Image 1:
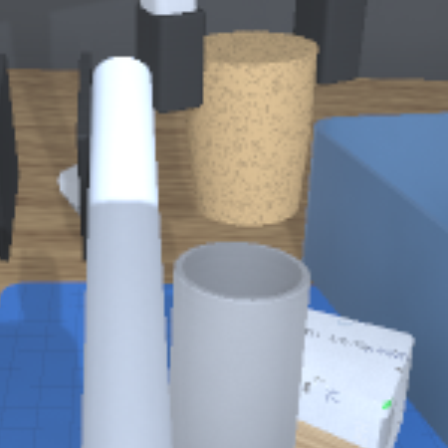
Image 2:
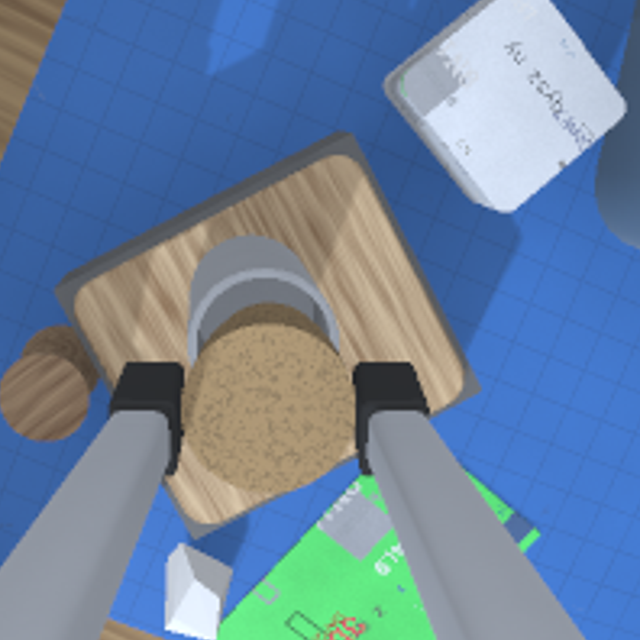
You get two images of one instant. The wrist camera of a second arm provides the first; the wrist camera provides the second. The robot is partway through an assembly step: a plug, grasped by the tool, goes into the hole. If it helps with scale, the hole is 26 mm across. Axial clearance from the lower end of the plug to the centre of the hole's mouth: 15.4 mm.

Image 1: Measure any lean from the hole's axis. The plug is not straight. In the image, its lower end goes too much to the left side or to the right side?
right
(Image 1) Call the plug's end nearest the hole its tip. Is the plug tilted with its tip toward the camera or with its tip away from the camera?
It's tilted 2° with its tip away from the camera.
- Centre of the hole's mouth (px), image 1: (241, 269)
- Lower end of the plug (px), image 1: (246, 203)
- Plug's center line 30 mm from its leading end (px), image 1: (248, 67)
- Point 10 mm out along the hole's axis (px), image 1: (244, 227)
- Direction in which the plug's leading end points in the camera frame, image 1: [0.05, 0.94, 0.35]
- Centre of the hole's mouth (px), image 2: (263, 344)
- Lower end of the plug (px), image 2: (269, 361)
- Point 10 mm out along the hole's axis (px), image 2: (266, 354)
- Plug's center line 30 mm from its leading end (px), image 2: (268, 403)
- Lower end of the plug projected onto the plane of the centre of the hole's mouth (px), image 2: (264, 344)
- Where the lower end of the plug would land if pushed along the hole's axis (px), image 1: (242, 269)
